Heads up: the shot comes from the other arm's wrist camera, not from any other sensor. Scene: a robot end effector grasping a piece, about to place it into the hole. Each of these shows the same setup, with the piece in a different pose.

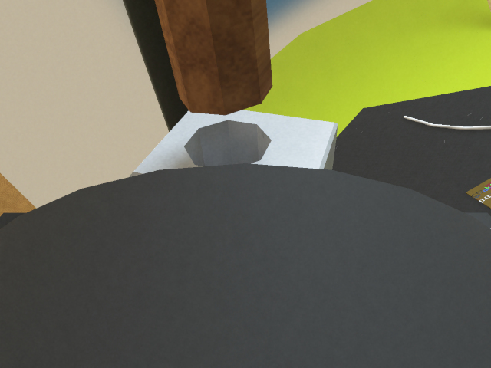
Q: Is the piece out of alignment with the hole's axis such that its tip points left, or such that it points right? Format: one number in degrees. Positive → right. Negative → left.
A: 3
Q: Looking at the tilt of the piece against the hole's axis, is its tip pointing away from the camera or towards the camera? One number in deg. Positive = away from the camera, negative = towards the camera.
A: -2

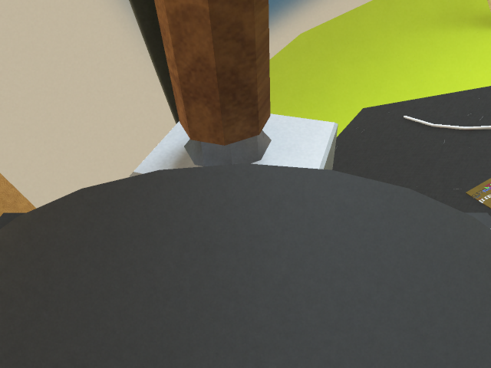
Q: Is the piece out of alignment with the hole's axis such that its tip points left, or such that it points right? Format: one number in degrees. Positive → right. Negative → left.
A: 0
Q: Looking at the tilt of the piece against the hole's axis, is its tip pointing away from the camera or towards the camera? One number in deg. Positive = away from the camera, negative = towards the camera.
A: 0

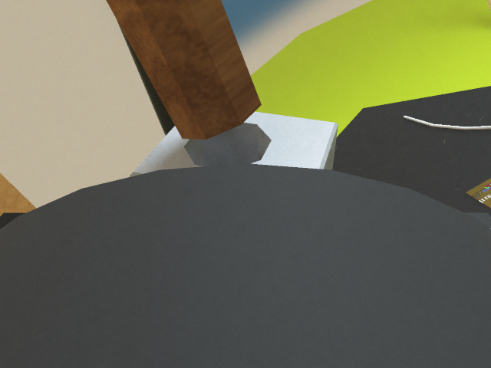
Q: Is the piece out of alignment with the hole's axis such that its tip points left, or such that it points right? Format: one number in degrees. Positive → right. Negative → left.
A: 17
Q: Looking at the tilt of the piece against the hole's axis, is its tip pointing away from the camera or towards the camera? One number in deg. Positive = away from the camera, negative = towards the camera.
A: -8

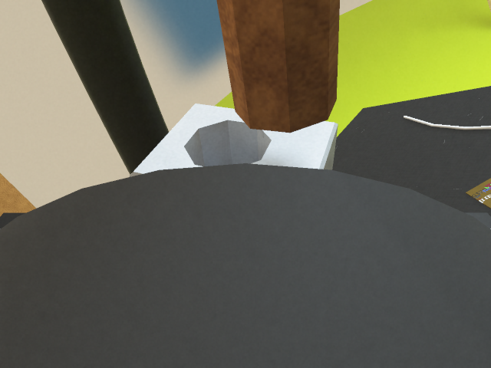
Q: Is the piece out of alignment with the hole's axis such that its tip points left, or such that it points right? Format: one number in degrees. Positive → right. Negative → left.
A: 4
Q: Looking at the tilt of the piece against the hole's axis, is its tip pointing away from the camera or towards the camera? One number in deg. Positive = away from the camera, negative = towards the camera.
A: -2

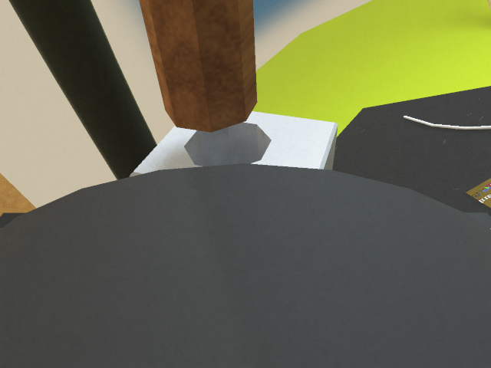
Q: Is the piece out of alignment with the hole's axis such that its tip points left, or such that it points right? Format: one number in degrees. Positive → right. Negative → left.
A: 0
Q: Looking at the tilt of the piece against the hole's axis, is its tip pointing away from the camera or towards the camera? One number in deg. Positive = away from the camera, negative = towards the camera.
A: 1

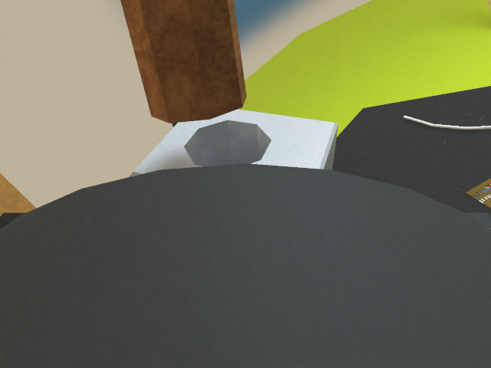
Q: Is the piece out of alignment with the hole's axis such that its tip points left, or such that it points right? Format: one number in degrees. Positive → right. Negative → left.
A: 3
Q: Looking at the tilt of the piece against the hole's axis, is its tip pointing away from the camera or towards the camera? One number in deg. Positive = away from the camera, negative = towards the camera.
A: -13

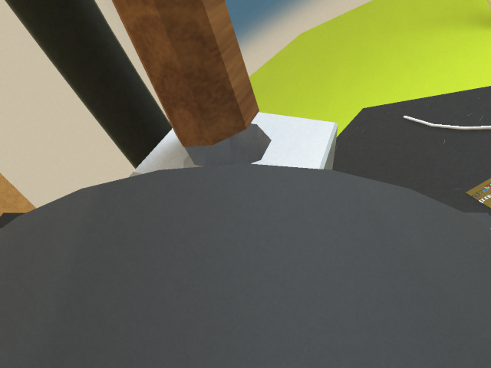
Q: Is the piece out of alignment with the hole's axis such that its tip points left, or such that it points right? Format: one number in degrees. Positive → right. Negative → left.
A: 13
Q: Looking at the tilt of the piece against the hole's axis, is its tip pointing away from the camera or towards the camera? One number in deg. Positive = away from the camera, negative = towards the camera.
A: -8

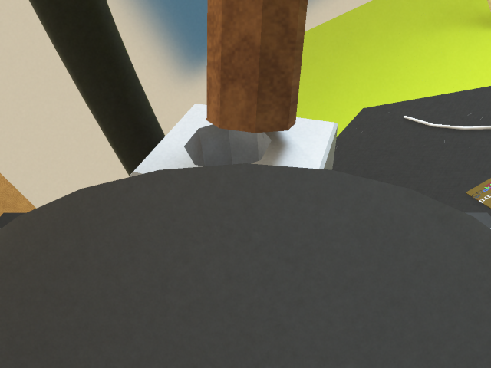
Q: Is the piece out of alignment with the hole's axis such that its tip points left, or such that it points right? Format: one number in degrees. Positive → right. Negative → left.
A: -7
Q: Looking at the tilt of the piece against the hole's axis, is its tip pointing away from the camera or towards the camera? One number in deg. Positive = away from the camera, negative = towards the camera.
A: -19
